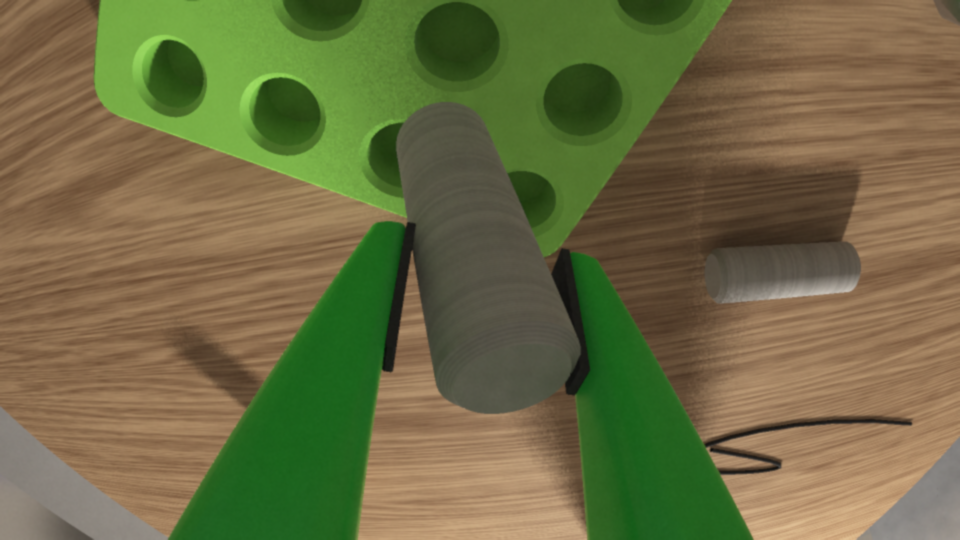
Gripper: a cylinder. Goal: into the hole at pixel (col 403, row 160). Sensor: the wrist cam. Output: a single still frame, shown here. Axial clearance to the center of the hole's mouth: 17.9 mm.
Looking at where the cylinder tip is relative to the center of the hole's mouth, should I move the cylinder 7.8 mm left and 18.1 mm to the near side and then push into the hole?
Not yet. That move goes the wrong way. Tilt the cylinder's rear end 12 degrees left, pivoting on its tip. Move the cylinder 7.8 mm left and 18.1 mm to the far side. Then push it straight in.
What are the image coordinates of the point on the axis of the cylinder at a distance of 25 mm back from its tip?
[461, 207]
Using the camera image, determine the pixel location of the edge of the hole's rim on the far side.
[397, 191]
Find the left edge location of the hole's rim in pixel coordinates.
[366, 152]
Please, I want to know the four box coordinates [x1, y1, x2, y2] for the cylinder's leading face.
[404, 106, 477, 169]
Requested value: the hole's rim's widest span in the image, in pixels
76 px
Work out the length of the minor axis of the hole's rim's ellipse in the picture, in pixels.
65 px
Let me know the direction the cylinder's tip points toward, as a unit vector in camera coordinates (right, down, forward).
[-0.21, -0.68, 0.70]
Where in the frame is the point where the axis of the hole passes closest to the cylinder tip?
[394, 198]
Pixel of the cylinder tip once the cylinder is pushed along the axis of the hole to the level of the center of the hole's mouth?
[446, 105]
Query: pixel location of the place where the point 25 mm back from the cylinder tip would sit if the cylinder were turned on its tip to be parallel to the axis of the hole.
[431, 204]
